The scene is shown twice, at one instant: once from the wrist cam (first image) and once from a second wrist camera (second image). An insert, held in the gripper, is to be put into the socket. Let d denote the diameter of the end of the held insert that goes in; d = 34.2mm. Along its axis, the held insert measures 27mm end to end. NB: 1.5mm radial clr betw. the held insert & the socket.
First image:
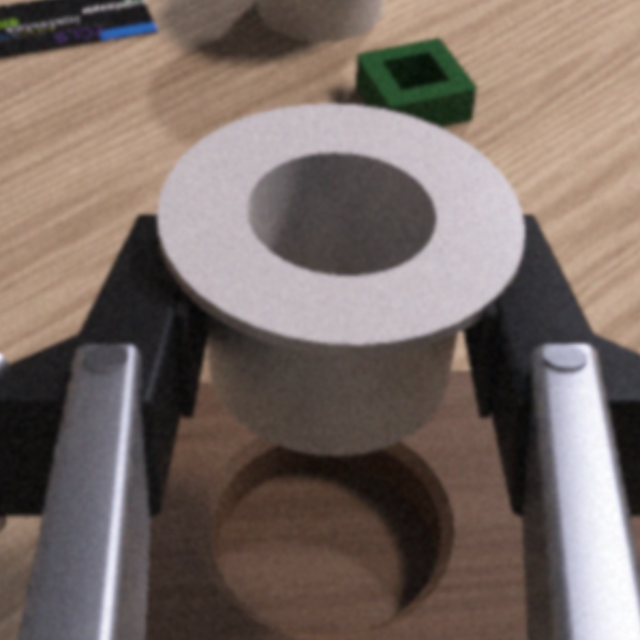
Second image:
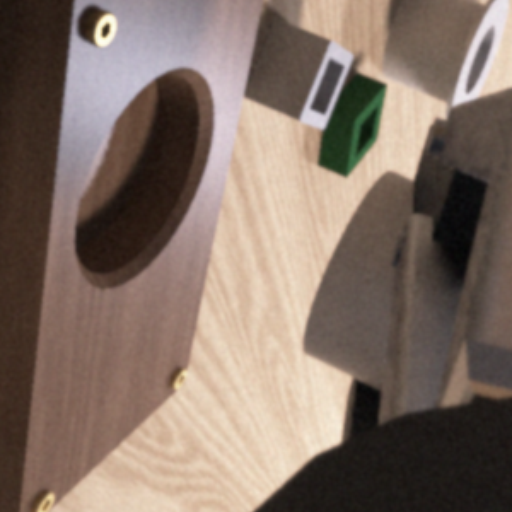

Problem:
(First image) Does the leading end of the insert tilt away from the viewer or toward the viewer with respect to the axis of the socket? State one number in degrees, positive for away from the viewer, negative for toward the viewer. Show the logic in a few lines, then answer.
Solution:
Leading end at (329, 358)
20 mm back along its center line: (338, 254)
If it were straight, that would be at (332, 257)
The difference has a component of 3.4 px away from the viewer
At about 5.37 px/mm, that's 3.4 / 5.37 = 0.6 mm
Its tail end leans asin(0.6 / 20) = 2° that way, so its leading end points toward the viewer
Final answer: -2
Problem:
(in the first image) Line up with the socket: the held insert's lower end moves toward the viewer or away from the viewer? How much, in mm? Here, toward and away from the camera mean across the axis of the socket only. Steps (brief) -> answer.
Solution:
The first image: leading end at (329, 358), socket at (326, 521)
The second image: leading end at (350, 262), socket at (150, 180)
Let g be the gap along the axis, d the offset away from the first image's camera, and s the offset to the right in the first image
s ≈ -0.3 mm
In the first image it looks 22.4 mm out along the axis: 0.55 g + 0.83 d = 22.4
In the second image it looks 35.1 mm out along the axis: 0.9 g + 0.39 d + 0.19 s = 35.1
Solving: g = 38.4 mm, d = 1.5 mm
Final answer: 1.5 mm toward
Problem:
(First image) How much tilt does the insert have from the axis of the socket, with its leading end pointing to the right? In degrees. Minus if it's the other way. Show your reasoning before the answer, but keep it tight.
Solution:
Leading end at (329, 358)
20 mm back along its center line: (338, 254)
If it were straight, that would be at (332, 257)
The difference has a component of 5.6 px to the right
At about 7.7 px/mm, that's 5.6 / 7.7 = 0.7 mm
Its tail end leans asin(0.7 / 20) = 2° that way, so its leading end points to the left
Final answer: -2
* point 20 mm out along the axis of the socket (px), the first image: (329, 446)
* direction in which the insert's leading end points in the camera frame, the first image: [-0.06, 0.75, 0.66]
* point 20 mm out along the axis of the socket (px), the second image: (251, 225)
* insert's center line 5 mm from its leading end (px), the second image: (377, 275)
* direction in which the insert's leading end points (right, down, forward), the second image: [-0.90, -0.42, 0.12]
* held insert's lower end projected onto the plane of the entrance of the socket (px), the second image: (155, 176)
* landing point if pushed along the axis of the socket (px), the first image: (325, 513)
